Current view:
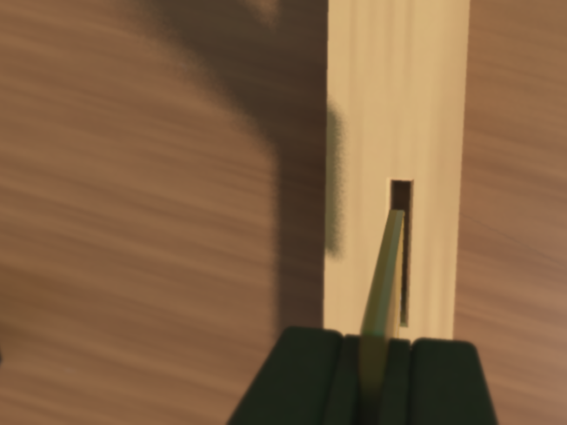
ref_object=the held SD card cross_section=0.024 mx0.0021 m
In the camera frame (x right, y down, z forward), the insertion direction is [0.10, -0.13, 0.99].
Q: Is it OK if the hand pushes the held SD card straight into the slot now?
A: Yes. It's lined up and straight, so push it straight in.
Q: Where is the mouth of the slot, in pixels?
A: (397, 253)
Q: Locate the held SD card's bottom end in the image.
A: (393, 288)
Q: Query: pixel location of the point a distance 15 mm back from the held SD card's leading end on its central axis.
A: (385, 348)
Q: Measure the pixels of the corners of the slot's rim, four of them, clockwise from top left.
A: (389, 180), (410, 181), (405, 324), (385, 323)
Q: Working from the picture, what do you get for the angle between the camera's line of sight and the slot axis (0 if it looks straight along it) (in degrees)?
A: 23°
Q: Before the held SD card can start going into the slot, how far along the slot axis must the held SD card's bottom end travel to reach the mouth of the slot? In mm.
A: 12.3 mm
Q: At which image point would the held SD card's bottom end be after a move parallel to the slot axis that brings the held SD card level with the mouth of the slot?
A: (398, 254)
